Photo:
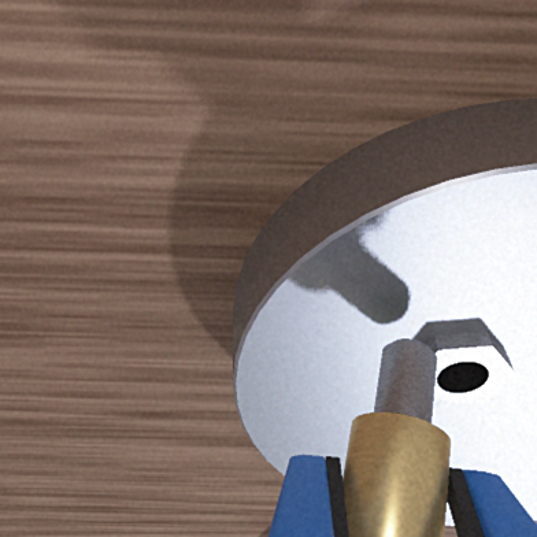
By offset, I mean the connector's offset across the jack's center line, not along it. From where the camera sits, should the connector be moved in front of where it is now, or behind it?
behind

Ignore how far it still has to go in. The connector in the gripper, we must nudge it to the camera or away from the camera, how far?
Away from the camera, 12 mm.

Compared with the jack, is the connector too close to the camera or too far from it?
Too close

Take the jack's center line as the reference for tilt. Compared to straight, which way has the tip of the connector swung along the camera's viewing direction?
Toward the camera

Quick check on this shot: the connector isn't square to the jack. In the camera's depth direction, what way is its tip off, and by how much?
Toward the camera, 9°

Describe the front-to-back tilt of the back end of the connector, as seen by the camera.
Leaning away from the camera

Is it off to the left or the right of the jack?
left

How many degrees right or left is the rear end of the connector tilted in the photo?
18° left.
